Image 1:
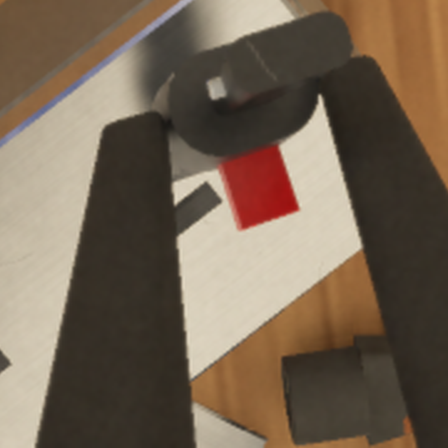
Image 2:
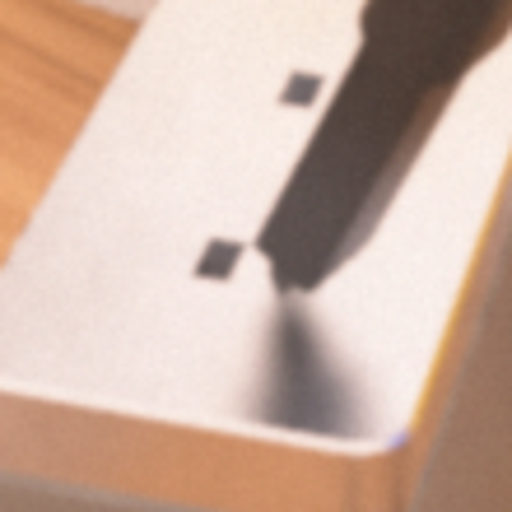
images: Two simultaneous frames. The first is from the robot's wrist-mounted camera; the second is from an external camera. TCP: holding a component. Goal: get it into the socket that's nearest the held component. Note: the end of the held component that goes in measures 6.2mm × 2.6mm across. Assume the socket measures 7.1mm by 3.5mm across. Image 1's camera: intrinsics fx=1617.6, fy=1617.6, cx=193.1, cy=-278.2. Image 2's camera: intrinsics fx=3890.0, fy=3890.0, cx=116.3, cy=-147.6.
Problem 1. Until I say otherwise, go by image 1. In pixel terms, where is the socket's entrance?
[192, 208]
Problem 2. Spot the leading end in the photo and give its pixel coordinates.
[180, 151]
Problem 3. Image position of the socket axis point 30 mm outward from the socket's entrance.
[217, 329]
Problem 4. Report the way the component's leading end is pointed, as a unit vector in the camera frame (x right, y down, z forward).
[-0.12, 0.35, 0.93]
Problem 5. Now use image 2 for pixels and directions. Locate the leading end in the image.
[286, 286]
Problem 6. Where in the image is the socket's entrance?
[219, 259]
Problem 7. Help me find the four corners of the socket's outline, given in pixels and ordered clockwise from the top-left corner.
[209, 236], [248, 242], [228, 283], [189, 276]
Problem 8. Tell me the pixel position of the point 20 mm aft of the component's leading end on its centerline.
[362, 151]
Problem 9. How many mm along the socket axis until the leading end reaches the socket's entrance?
0.6 mm
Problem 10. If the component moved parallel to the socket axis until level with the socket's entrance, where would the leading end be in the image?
[286, 292]
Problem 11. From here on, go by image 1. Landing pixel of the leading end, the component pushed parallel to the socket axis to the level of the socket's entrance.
[180, 150]
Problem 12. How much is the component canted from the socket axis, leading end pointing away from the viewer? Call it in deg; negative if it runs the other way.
+26
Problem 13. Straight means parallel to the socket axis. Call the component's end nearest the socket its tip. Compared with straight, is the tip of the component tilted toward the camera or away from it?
The tip is tilted 26° away from the camera.
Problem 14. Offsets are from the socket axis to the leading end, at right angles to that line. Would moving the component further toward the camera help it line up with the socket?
No
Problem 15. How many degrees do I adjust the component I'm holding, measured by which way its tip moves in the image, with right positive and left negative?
7°
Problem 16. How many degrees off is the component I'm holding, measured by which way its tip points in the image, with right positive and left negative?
-7°
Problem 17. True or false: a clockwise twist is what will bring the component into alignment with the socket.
False
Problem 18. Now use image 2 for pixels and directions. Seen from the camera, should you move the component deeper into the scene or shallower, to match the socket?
Deeper
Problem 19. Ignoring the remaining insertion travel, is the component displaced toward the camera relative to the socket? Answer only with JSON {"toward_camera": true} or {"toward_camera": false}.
{"toward_camera": true}
